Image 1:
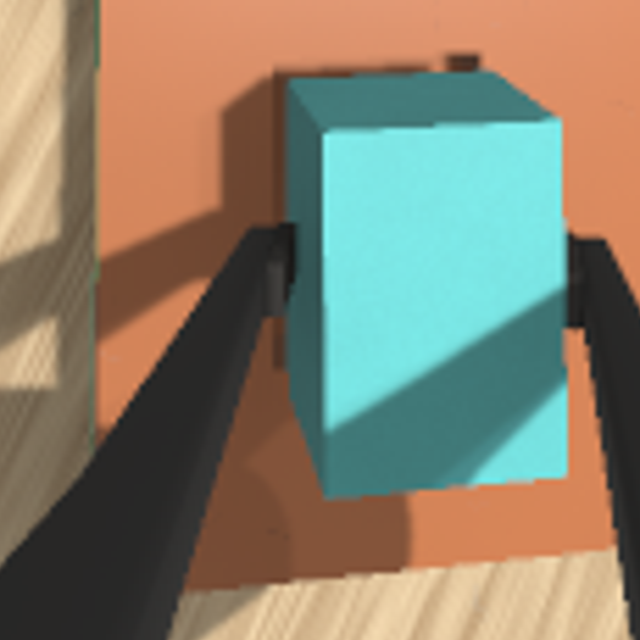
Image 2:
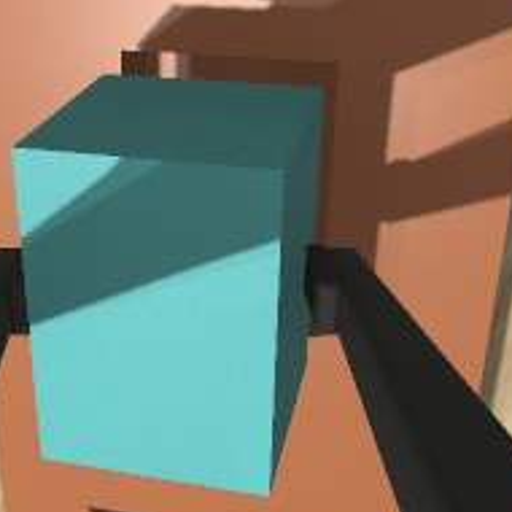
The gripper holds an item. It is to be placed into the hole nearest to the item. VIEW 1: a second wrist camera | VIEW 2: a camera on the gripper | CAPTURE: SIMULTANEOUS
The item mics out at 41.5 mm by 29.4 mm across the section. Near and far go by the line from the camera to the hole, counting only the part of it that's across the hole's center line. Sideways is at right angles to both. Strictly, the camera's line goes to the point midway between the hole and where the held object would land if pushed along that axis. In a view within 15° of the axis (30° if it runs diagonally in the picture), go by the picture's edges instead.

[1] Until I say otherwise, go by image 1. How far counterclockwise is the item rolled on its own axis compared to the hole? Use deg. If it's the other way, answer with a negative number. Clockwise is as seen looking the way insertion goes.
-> 0.0
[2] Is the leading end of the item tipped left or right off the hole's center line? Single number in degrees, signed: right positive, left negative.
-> -0.3
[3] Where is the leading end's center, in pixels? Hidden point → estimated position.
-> (392, 228)
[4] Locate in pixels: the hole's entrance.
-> (378, 208)
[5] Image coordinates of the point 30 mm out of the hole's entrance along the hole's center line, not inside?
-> (426, 279)
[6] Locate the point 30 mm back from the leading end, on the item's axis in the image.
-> (446, 305)
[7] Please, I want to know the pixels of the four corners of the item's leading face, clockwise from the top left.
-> (286, 79), (492, 70), (497, 375), (288, 392)
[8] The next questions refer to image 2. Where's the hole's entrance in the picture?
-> (224, 200)
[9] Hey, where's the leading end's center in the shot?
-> (209, 226)
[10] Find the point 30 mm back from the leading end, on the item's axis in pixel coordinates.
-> (148, 331)
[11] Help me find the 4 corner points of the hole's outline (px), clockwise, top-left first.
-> (120, 50), (339, 62), (319, 337), (130, 314)
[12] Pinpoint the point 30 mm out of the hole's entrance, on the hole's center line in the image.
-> (171, 291)
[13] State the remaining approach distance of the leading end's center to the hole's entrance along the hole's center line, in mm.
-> 9.6 mm
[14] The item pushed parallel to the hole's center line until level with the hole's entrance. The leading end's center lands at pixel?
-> (224, 201)
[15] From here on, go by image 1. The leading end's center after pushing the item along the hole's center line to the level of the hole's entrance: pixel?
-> (378, 207)
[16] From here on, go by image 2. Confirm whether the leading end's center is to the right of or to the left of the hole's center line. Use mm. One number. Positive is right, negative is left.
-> 0.0
